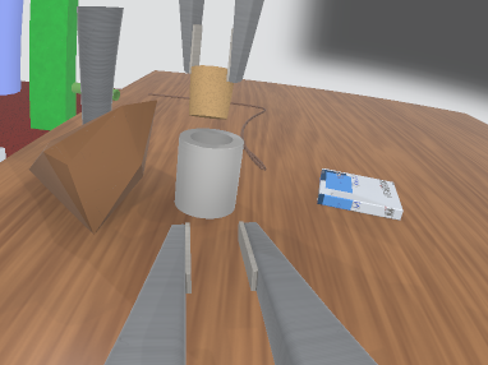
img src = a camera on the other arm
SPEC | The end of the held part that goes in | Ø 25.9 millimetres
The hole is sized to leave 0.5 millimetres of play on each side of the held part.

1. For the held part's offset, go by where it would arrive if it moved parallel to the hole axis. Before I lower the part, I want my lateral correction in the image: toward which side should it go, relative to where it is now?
The right.

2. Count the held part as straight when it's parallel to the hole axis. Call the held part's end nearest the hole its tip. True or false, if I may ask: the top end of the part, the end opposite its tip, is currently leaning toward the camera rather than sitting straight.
False

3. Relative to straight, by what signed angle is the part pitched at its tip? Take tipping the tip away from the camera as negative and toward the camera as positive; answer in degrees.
+18°
